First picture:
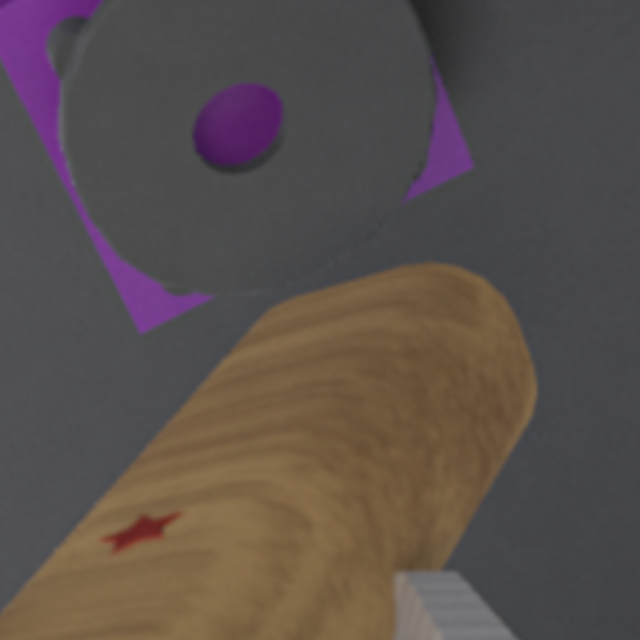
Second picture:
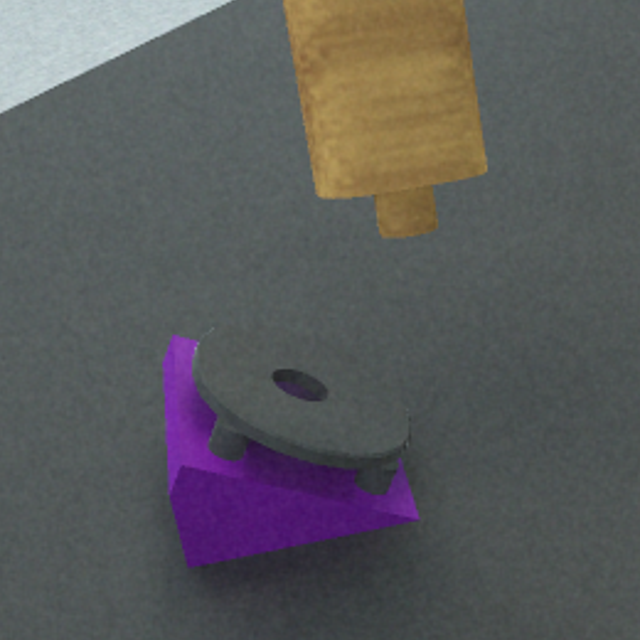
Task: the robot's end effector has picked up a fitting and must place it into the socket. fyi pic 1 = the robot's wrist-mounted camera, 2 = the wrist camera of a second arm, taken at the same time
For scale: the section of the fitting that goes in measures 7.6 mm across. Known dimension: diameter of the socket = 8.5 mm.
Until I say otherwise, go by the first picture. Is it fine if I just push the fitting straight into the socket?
Not yet. Swing the fitting's back end 32° right, pivoting on its tip. Move the fitting 7.3 mm left and 6.3 mm up in the image. Then push it straight in.
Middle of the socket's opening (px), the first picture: [240, 129]
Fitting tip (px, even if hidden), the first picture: [407, 346]
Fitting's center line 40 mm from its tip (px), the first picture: [236, 581]
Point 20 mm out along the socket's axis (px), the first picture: [298, 220]
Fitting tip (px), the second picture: [409, 232]
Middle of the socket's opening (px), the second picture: [300, 384]
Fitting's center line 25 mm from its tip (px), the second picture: [378, 33]
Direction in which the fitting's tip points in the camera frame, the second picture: [0.13, 0.95, 0.27]
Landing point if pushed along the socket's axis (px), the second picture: [328, 423]
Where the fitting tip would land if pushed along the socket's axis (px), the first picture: [309, 195]
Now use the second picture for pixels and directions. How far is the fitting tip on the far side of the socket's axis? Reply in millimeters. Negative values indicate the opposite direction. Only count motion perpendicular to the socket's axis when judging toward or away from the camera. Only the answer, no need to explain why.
-7.8
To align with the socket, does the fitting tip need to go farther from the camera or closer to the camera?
Farther
